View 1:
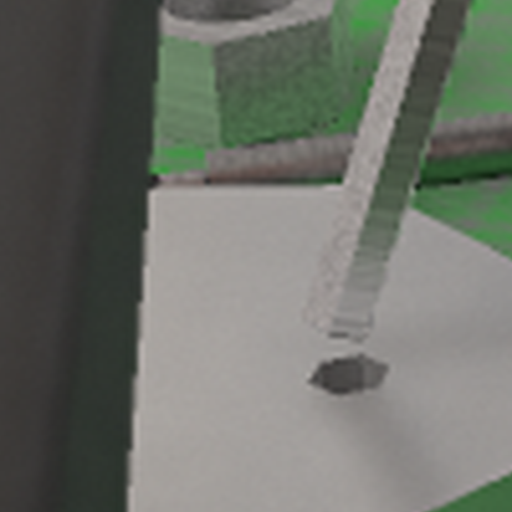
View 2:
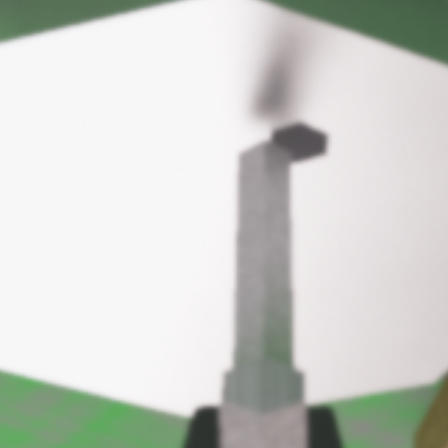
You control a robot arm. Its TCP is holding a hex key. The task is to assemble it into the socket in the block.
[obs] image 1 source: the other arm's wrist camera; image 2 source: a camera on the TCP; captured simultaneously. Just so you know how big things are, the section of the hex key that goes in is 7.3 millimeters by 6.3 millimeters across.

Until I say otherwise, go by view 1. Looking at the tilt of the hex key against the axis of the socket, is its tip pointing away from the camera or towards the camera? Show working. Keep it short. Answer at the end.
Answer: If it were straight, the hex key would be seen about 63° from end-on
It's seen about 69° from end-on
Its tail end leans 69 - 63 = 6° away from the camera, so its tip points towards the camera
Answer: towards

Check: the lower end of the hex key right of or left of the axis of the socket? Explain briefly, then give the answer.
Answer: Tip at [335, 325], socket at [349, 374]
Gap along the axis ≈ 3.2 mm
Pushed straight in, it lands at [338, 356]
Its miss has a component of 9.5 px left
Scale that way ≈ 10.51 px/mm
Offset = 9.5 / 10.51 = 0.9 mm
Answer: left

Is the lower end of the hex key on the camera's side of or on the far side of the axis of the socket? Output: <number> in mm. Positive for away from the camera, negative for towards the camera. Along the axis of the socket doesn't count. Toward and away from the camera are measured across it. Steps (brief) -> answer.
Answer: View 1: tip at [335, 325], socket at [349, 374]
View 2: tip at [263, 164], socket at [299, 143]
Let g be the gap along the axis, d the offset away from view 1's camera, and s the offset to the right in view 1
s ≈ -0.9 mm
In view 1 it looks 4.7 mm out along the axis: 0.88 g + 0.47 d = 4.7
In view 2 it looks -4.0 mm across the axis (right is positive): -0.97 d + 0.26 s = -4.0
Solving: g = 3.3 mm, d = 3.9 mm
Answer: 3.9

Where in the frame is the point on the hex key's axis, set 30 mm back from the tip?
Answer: [425, 36]

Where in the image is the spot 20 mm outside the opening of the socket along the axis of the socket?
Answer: [331, 182]

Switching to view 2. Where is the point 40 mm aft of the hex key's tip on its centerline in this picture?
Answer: [263, 368]

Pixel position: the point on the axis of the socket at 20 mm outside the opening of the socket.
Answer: [298, 286]

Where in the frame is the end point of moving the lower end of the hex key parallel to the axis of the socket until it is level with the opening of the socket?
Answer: [264, 142]

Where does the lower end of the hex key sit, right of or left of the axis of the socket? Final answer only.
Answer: left

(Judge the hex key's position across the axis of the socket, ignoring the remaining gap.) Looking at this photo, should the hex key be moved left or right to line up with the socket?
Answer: It should be moved right.
